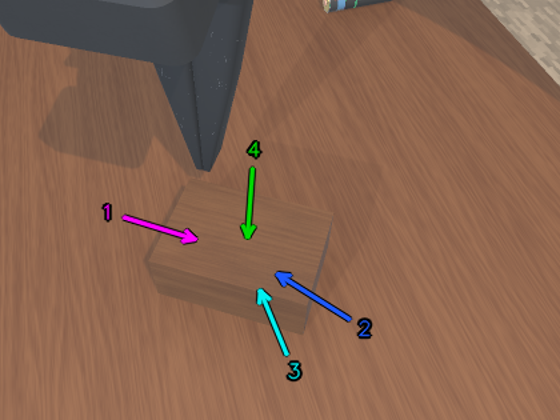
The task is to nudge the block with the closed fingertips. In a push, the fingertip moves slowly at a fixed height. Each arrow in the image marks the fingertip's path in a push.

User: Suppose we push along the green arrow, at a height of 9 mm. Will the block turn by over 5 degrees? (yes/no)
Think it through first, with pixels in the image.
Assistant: The push goes from [252, 168] to [247, 236].
In the image, it goes mostly down.
The center of mass is at [244, 253]. Projected to the push's height, it's at [244, 259].
The push's line passes through the center of mass.
Pushing down, through the center of mass, slides it with almost no turn.
Answer: no
